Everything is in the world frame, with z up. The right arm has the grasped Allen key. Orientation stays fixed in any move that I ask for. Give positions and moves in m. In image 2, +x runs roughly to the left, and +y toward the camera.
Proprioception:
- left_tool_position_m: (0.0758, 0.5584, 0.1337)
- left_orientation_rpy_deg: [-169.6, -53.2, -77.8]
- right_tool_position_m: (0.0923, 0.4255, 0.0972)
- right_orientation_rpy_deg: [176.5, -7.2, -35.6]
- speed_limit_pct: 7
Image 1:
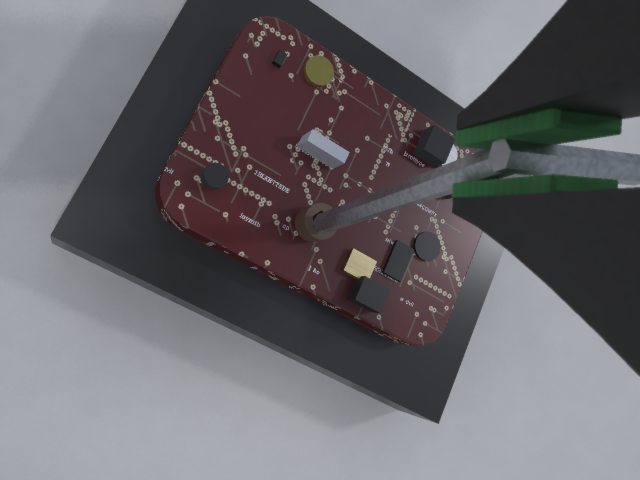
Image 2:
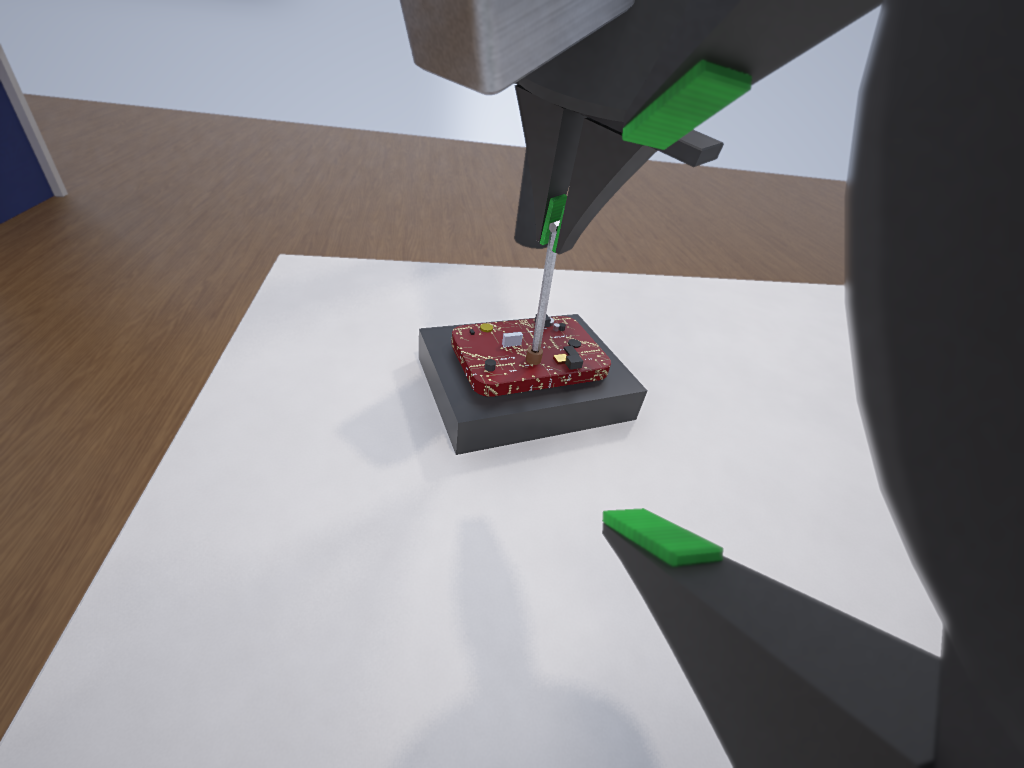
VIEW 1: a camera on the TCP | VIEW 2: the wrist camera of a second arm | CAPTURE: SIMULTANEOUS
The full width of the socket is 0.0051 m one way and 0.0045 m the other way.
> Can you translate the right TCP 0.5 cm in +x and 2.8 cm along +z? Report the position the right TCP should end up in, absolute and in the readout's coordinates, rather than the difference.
(0.0973, 0.4255, 0.1252)
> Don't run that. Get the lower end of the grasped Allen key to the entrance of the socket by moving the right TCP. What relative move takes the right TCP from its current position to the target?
(0.0002, -0.0010, -0.0013)
